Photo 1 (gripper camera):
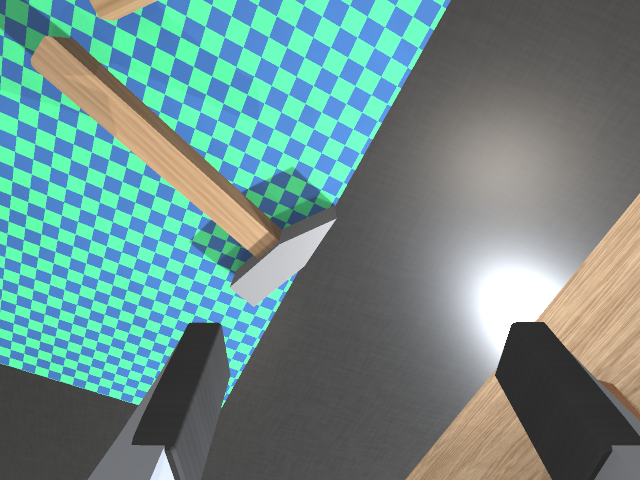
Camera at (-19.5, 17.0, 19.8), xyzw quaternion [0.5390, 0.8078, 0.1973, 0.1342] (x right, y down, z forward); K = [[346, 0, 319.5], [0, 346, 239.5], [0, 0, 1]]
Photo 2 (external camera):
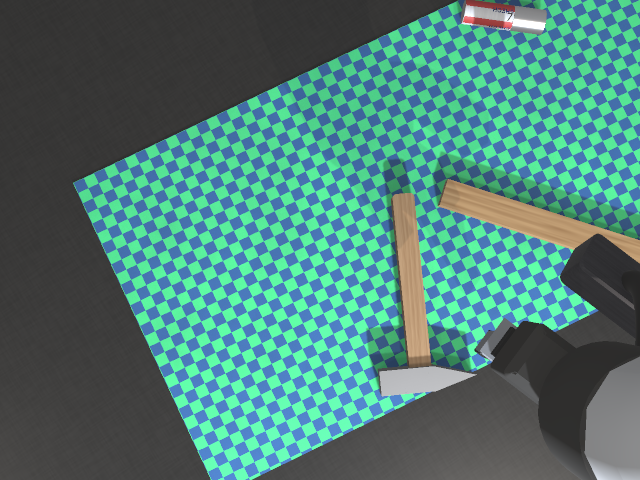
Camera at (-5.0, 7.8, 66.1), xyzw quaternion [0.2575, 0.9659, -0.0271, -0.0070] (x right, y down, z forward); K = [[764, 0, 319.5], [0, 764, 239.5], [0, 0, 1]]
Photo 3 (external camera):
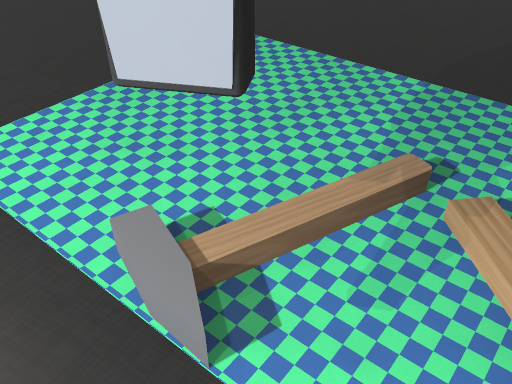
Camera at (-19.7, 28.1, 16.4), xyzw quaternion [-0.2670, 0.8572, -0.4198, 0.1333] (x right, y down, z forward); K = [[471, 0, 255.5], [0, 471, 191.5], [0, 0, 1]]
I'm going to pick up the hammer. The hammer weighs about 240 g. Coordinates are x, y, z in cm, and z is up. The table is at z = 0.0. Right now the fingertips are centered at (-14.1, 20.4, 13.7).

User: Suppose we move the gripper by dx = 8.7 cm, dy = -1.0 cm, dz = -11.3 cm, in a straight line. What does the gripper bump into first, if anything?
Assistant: Nothing

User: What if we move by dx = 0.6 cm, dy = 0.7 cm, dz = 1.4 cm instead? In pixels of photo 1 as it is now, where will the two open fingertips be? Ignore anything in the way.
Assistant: (236, 427) and (543, 427)

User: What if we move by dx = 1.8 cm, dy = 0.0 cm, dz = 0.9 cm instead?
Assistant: (198, 427) and (473, 427)

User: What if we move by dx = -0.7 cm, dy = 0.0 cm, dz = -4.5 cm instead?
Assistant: (264, 238) and (454, 238)

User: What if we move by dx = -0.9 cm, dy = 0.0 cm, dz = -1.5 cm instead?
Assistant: (248, 286) and (496, 286)

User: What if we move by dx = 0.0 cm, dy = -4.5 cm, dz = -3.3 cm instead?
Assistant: (109, 227) and (328, 226)

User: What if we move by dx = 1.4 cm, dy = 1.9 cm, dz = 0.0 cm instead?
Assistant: (281, 406) and (528, 406)

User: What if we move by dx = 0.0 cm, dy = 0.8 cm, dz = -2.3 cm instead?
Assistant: (269, 300) and (486, 299)
